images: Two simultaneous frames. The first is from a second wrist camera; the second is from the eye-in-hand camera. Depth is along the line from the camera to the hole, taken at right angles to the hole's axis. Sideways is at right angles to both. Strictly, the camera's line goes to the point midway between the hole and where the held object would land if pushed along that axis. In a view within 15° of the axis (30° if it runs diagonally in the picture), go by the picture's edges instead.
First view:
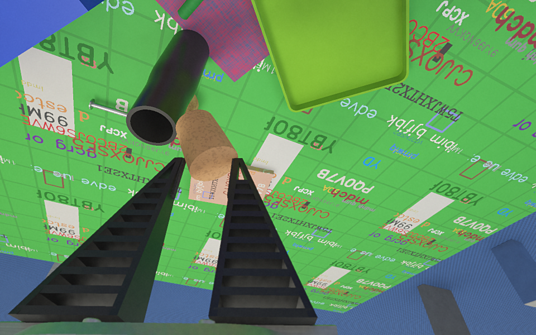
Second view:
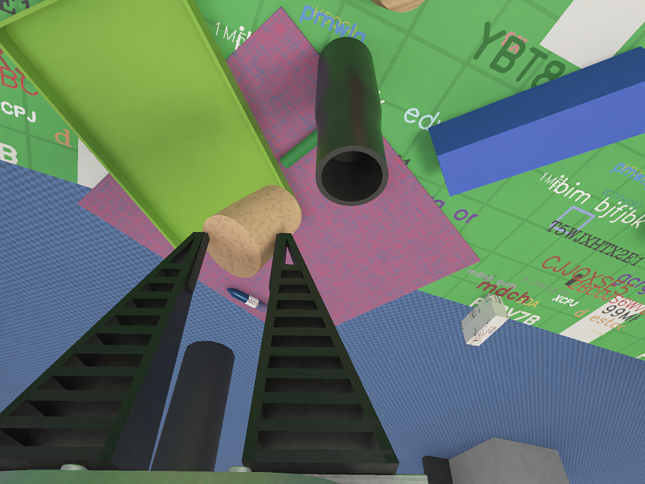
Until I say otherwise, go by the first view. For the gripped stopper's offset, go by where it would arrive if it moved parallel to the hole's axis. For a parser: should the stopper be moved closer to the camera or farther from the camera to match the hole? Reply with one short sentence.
It should be moved farther from the camera.

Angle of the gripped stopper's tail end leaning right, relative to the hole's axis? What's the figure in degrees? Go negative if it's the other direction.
28

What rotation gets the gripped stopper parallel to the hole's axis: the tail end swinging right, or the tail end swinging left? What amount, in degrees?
Left, 28°
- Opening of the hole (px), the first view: (151, 127)
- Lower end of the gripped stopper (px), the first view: (195, 125)
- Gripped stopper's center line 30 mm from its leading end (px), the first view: (211, 158)
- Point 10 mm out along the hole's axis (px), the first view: (147, 136)
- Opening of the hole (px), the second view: (351, 177)
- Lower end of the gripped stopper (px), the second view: (278, 209)
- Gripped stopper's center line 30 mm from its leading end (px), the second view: (237, 241)
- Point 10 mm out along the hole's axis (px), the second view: (352, 190)
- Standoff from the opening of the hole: 11.2 mm
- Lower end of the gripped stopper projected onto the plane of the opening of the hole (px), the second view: (280, 194)
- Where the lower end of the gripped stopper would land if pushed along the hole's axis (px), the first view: (198, 114)

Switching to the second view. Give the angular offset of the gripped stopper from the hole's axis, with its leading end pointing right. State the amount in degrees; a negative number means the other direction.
28

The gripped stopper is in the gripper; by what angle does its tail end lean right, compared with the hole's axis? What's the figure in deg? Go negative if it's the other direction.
-28
